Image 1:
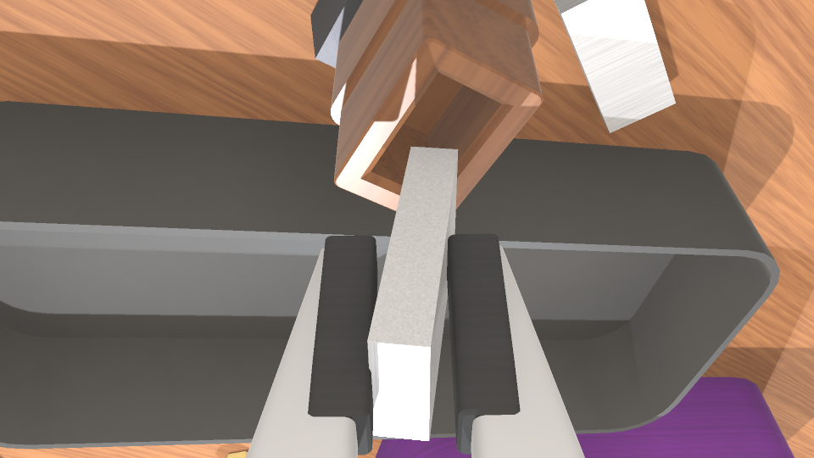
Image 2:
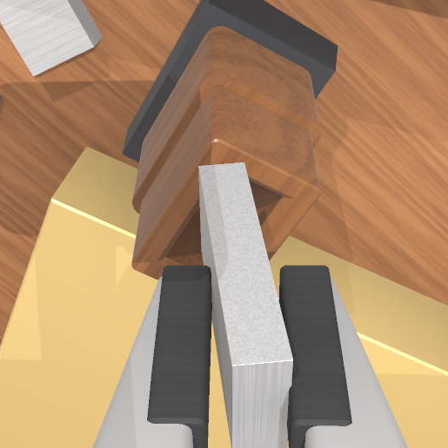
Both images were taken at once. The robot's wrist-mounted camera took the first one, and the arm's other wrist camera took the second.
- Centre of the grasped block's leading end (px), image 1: [433, 193]
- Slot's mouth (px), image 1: [434, 143]
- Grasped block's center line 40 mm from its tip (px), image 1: [403, 370]
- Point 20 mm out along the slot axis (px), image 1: [438, 223]
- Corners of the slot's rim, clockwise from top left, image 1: [439, 76], [502, 108], [430, 202], [370, 176]
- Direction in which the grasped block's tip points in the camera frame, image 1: [0.13, -0.62, 0.77]
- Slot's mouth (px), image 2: [222, 231]
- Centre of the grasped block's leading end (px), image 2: [221, 207]
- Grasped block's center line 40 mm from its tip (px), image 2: [256, 385]
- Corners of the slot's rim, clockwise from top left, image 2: [224, 172], [283, 200], [219, 285], [164, 260]
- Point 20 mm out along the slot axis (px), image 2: [220, 303]
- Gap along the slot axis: 3.7 mm
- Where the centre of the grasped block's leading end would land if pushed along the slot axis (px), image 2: [222, 195]
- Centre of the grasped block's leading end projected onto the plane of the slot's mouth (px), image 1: [433, 180]
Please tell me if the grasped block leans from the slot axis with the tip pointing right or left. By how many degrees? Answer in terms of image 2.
Left, 8 deg
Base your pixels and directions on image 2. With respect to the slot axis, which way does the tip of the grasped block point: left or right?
Left
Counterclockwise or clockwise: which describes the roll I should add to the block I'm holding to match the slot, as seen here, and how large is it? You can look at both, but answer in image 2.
Clockwise, 30°.
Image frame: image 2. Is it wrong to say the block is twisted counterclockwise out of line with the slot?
No
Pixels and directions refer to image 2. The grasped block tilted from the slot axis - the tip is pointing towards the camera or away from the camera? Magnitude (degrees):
Towards, 4 deg
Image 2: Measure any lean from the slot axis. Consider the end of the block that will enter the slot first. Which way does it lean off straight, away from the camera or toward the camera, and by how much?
Toward the camera, 4°
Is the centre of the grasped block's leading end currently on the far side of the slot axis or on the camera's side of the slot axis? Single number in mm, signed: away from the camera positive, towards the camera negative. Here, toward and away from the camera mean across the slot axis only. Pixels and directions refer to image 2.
-8.0
